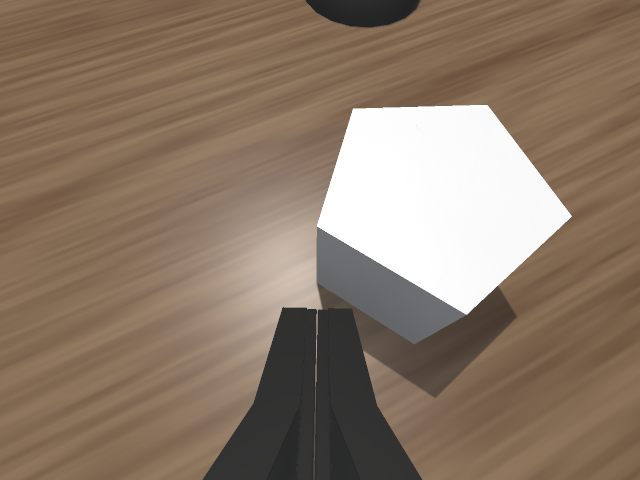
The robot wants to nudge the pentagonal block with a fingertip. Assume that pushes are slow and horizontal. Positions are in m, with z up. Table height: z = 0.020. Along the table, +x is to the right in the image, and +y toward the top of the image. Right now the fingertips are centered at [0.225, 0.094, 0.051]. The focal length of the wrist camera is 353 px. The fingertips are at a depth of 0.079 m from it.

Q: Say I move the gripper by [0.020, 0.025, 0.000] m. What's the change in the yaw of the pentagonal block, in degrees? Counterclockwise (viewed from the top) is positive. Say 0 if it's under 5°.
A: 0
